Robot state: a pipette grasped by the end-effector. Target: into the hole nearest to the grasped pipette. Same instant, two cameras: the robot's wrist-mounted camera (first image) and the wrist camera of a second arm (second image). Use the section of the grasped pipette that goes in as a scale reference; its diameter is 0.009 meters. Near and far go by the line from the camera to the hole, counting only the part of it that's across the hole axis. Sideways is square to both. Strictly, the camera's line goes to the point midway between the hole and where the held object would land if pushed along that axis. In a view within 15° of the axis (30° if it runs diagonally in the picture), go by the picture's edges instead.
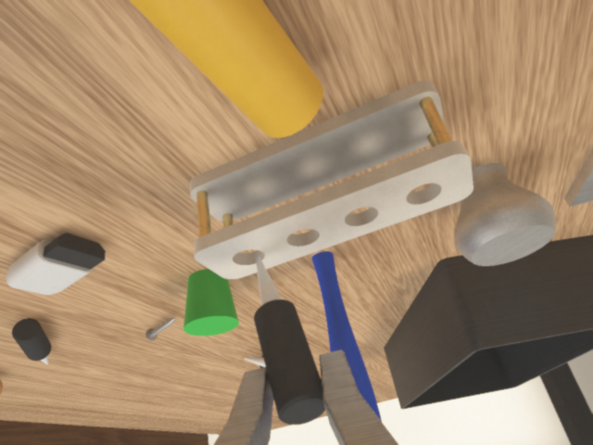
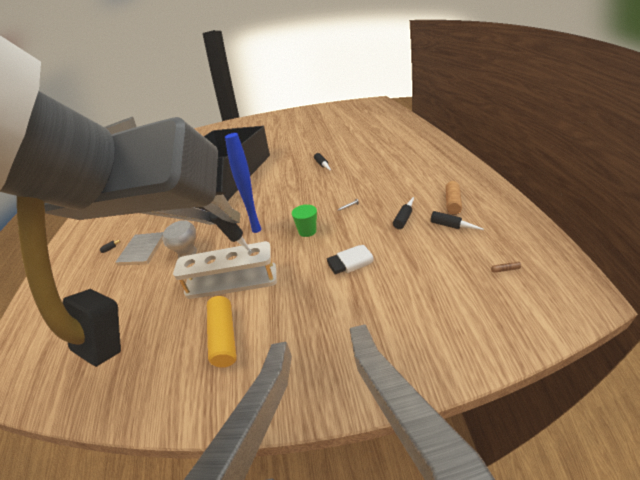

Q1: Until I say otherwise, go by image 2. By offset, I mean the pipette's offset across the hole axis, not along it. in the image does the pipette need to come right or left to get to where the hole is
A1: right
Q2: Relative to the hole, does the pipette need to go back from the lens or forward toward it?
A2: Forward toward the lens, 2.0 mm.
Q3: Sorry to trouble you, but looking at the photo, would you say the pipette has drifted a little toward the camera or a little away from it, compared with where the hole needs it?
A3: away
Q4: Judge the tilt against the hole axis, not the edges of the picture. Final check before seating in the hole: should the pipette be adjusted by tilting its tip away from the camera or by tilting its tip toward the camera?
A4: It should be adjusted by tilting its tip 12.5° toward the camera.
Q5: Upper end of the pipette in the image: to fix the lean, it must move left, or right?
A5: right
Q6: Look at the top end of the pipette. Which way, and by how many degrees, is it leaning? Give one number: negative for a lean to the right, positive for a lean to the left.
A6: +15.9°
